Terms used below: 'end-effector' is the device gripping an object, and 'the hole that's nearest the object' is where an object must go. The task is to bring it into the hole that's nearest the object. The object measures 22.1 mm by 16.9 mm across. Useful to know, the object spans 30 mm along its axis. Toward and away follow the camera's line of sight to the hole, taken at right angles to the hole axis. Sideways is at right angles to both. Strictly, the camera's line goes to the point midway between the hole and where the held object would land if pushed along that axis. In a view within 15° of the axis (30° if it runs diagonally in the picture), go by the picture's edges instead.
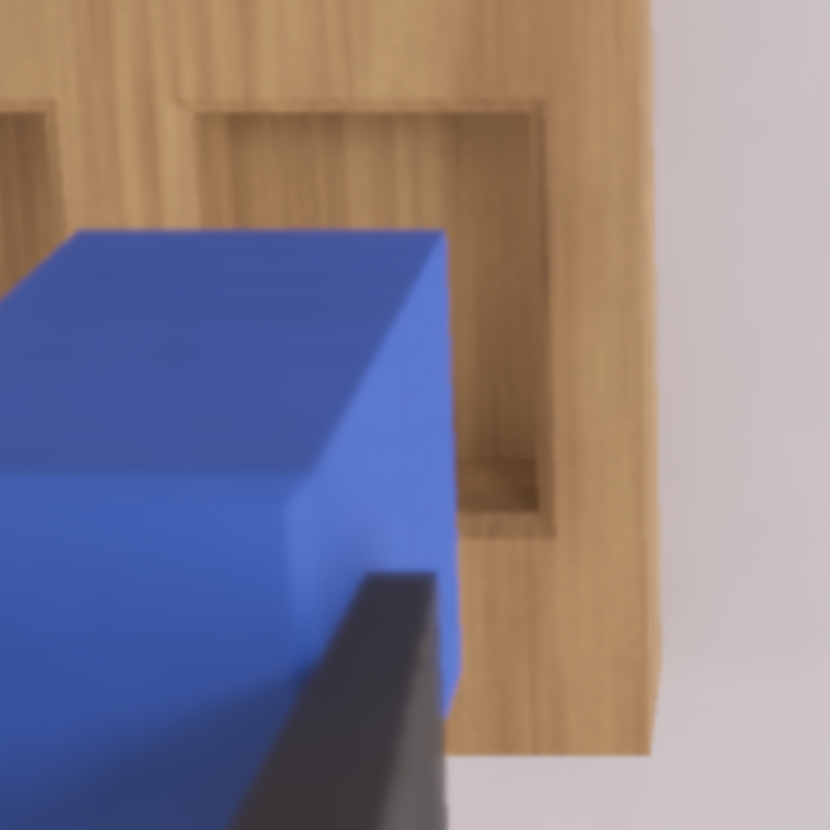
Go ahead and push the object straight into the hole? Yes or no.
Yes. It's lined up and straight, so push it straight in.
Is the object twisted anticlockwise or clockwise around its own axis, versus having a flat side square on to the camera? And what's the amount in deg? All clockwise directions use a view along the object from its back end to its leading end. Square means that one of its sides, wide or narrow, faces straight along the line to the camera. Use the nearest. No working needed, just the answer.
anticlockwise, 31.4 deg
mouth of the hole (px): (365, 323)
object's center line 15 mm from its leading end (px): (192, 591)
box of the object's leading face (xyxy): [101, 239, 447, 647]
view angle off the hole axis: 22.1 deg
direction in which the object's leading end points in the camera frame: [0.00, -0.22, 0.98]
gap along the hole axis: 20.1 mm
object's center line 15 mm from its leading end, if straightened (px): (192, 590)
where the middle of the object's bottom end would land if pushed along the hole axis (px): (360, 309)
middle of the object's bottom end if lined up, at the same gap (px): (283, 464)
